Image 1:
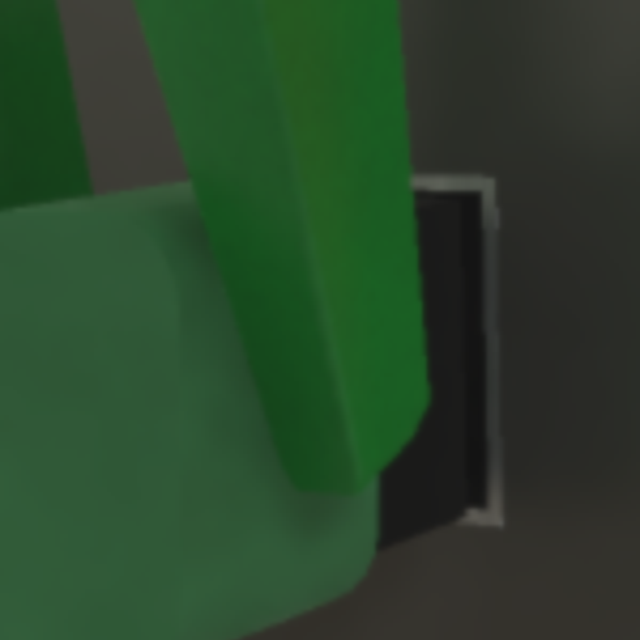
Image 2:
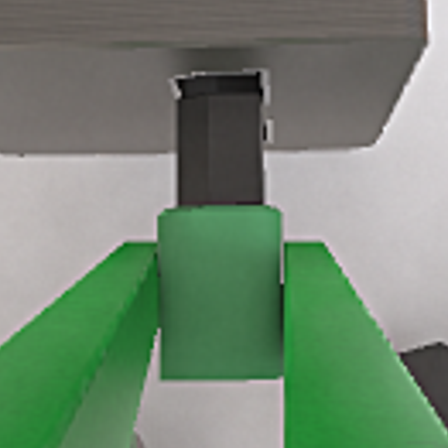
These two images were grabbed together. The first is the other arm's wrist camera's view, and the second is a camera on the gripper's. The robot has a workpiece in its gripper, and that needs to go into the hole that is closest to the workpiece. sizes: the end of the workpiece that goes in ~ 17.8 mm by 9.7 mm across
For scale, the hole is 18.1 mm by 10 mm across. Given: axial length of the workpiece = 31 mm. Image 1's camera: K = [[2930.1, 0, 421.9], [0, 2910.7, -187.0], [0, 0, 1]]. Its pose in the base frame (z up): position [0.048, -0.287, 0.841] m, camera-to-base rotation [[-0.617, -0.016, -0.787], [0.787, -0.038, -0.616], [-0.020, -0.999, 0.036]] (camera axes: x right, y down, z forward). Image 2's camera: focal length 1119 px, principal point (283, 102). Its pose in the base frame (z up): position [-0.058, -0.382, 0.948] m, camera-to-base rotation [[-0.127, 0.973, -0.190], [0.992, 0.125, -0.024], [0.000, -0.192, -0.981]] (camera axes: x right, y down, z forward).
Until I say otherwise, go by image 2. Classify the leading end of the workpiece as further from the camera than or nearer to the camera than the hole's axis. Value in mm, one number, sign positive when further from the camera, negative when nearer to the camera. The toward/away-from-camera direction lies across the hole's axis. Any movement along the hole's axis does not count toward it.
0.1

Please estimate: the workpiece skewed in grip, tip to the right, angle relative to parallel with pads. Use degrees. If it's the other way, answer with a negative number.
-1

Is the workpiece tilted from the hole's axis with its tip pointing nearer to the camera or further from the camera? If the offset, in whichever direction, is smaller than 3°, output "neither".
neither
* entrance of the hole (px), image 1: (409, 345)
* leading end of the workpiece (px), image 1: (390, 352)
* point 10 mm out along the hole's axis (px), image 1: (318, 371)
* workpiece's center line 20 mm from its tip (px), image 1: (194, 406)
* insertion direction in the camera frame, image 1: [0.49, 0.02, 0.87]
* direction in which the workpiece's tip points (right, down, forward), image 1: [0.49, 0.02, 0.87]
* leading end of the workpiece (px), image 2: (221, 107)
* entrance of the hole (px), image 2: (221, 89)
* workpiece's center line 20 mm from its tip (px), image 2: (223, 275)
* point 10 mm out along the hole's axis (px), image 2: (222, 172)
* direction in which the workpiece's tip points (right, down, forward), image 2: [-0.02, -0.98, 0.19]
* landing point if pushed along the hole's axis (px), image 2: (221, 89)
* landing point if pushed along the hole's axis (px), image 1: (409, 346)
